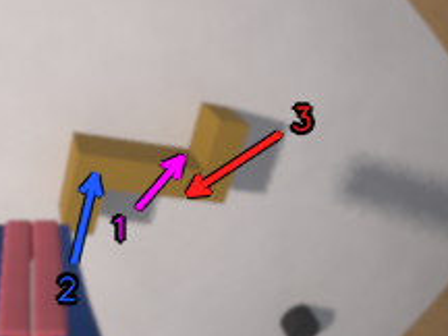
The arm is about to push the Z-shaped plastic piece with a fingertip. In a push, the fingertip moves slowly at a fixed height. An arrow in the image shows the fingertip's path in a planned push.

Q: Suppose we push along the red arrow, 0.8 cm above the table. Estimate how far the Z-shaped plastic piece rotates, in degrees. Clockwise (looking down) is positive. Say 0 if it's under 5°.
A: 13
